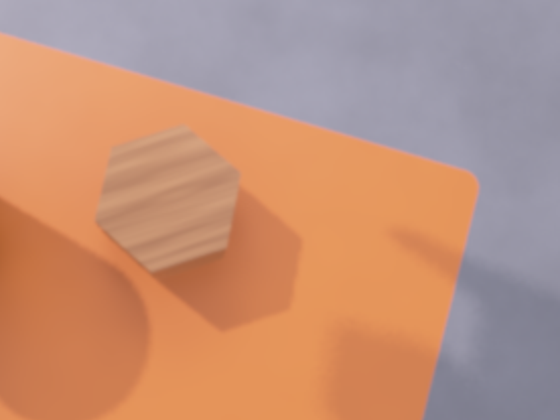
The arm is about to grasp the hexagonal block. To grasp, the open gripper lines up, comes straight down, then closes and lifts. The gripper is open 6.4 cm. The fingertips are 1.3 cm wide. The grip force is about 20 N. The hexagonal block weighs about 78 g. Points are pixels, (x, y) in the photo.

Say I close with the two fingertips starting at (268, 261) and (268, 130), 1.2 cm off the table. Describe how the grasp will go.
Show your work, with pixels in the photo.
Way in: clear.
Between the pads: nothing. They close 0.8 cm to the side of it.
Answer: The fingers miss it, and close on air.
